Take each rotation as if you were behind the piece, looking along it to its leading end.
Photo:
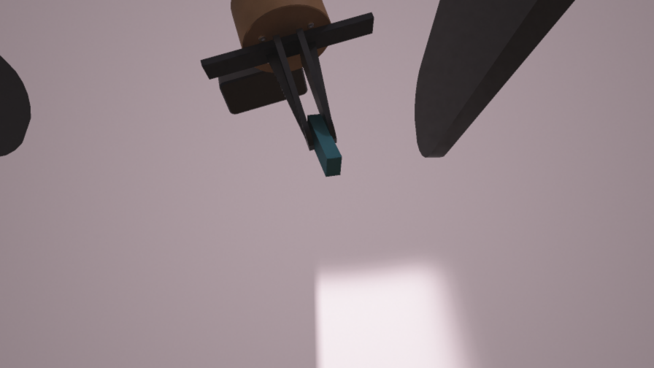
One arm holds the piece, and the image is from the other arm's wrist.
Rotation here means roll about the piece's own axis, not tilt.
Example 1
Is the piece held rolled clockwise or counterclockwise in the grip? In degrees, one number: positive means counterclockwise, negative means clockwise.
+13
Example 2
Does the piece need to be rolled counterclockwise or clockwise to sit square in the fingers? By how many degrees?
13° clockwise
